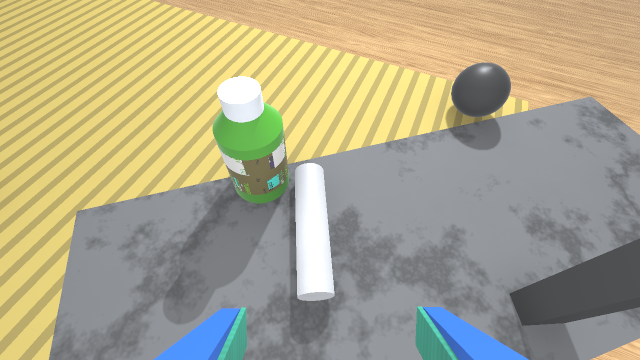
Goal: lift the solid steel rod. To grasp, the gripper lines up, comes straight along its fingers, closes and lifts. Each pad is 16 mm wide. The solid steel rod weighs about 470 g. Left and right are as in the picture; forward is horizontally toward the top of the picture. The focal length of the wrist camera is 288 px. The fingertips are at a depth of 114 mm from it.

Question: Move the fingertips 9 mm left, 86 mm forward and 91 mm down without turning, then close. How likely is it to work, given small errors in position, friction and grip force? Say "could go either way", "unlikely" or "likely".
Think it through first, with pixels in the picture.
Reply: Open fingertips: (271, 226) and (352, 226)
Their height above the table: 10 mm
Way in: clear.
The fingers overlap it by 28 mm from their tips.
Width at the pads: 26 mm
Once gripped, the pads press on it head-on.
Weight: about 470 g
Center of mass: (312, 226)
The pads can hold that.
Answer: likely

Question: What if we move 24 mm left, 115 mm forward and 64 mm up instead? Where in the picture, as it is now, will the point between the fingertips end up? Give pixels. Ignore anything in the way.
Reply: (278, 12)

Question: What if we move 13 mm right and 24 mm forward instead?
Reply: (360, 266)

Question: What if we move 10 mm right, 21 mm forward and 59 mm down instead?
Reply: (341, 302)

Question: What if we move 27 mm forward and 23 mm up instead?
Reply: (333, 239)

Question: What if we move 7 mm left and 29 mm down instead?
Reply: (314, 334)

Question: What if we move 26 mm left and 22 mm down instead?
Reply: (272, 332)
